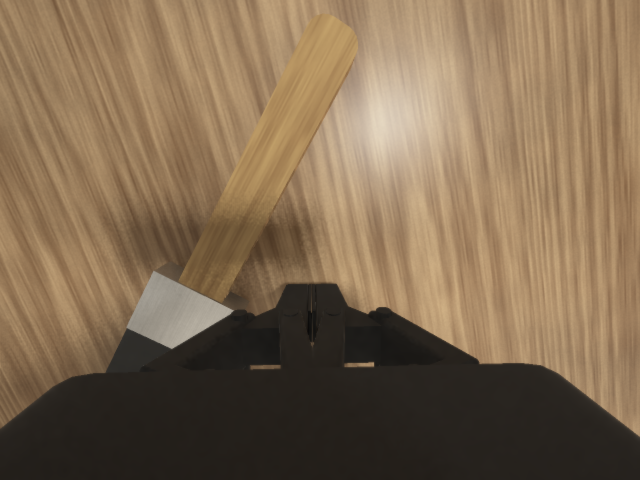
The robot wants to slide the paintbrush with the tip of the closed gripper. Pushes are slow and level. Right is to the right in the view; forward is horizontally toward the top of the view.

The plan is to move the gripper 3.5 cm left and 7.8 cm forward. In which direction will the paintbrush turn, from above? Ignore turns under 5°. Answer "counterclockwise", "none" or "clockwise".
counterclockwise
